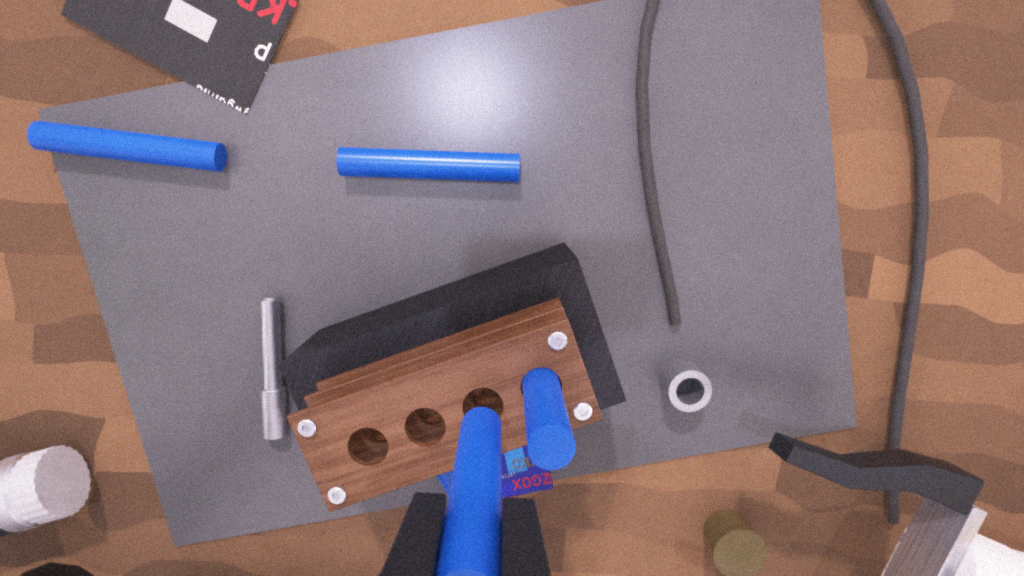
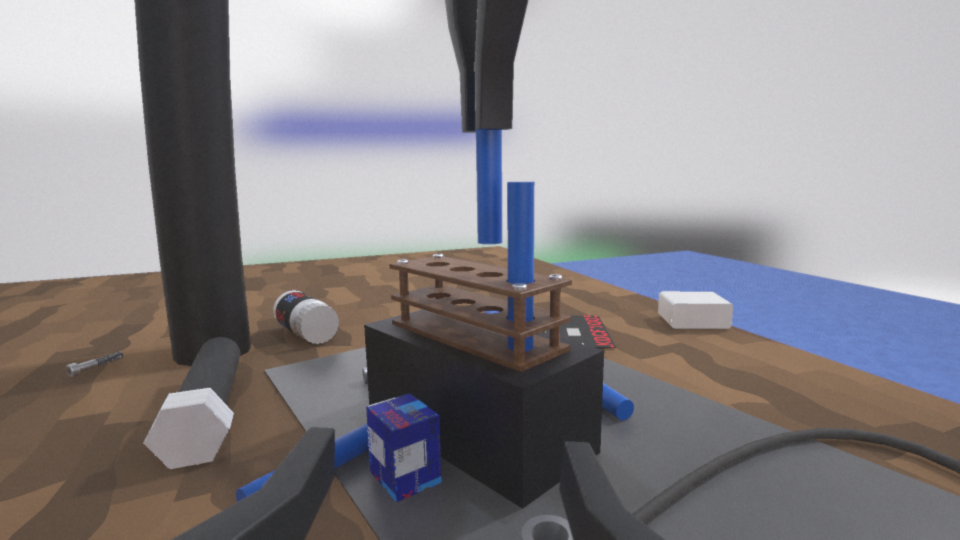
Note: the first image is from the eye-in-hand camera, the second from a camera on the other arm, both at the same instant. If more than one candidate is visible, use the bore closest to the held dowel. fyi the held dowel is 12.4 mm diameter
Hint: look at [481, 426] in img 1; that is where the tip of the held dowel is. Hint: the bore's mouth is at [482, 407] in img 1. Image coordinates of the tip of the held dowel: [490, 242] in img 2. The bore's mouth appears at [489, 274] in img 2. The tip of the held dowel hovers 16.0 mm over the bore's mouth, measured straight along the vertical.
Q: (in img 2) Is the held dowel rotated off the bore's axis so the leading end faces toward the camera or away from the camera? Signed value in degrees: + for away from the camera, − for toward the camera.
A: 0

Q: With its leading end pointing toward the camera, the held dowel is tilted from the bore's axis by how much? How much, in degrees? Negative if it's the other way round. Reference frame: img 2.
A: 0

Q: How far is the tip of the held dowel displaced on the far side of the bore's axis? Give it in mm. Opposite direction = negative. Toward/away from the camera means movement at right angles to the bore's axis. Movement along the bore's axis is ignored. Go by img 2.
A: 0.0
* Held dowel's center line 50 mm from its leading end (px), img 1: [473, 515]
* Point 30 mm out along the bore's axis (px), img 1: [479, 446]
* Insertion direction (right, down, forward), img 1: [-0.01, -0.18, 0.98]
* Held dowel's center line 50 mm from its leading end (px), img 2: [488, 136]
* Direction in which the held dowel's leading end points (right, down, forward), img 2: [0.01, 0.98, 0.20]
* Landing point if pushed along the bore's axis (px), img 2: [490, 274]
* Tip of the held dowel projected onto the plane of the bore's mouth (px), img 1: [483, 406]
